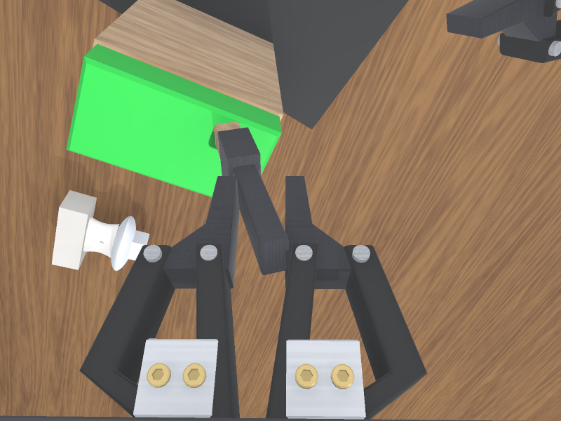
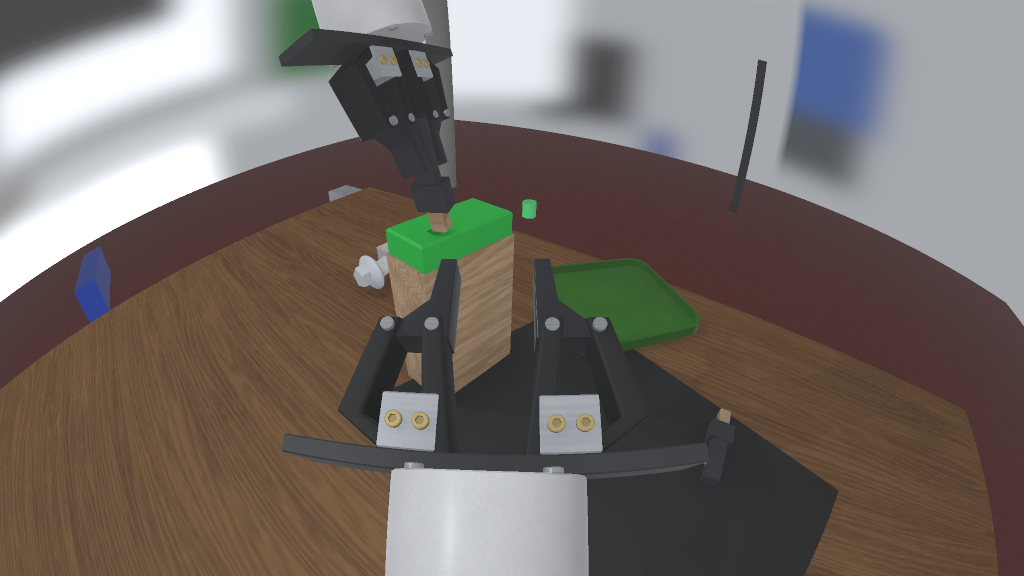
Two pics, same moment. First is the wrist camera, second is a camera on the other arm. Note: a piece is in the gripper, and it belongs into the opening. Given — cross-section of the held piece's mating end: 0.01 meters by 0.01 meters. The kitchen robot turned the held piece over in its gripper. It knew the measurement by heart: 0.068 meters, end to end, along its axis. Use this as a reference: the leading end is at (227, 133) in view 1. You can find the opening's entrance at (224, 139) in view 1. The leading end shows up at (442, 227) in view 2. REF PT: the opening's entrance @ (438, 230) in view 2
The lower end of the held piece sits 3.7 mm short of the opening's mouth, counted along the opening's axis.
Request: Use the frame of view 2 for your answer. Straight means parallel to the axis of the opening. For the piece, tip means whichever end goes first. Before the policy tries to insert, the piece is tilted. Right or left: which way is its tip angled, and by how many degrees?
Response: Right, 10.7 degrees
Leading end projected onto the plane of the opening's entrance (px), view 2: (442, 232)
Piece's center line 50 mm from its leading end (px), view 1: (258, 216)
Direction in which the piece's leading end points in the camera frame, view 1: [-0.28, -0.62, 0.73]
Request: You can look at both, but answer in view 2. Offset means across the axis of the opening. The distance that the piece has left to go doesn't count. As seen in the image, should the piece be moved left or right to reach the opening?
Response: Left
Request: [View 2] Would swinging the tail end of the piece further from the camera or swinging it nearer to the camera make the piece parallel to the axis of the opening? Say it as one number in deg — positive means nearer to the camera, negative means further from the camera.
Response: -9.3
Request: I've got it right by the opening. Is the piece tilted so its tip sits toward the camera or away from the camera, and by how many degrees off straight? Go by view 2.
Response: Tip away from the camera, 9.3°
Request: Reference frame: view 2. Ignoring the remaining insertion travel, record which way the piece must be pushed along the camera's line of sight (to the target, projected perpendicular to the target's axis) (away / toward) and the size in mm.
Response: Away, 3.4 mm
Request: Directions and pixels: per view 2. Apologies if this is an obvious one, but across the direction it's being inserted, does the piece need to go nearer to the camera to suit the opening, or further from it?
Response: further
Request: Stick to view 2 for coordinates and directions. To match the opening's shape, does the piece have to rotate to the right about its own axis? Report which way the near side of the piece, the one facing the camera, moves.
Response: No
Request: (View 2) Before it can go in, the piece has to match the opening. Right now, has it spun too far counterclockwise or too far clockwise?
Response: counterclockwise
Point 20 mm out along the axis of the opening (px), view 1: (221, 163)
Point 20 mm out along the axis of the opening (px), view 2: (436, 200)
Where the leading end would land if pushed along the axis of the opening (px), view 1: (227, 129)
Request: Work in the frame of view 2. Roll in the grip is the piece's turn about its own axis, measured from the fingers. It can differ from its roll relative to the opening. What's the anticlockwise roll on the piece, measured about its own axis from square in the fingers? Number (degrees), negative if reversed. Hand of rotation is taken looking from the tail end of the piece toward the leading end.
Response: -1.1
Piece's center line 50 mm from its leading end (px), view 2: (421, 151)
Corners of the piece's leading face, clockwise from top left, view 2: (438, 222), (452, 223), (446, 232), (432, 231)
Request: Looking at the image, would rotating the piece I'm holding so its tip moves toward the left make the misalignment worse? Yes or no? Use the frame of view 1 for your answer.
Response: Yes
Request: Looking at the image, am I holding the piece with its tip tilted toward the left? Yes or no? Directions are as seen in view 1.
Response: Yes
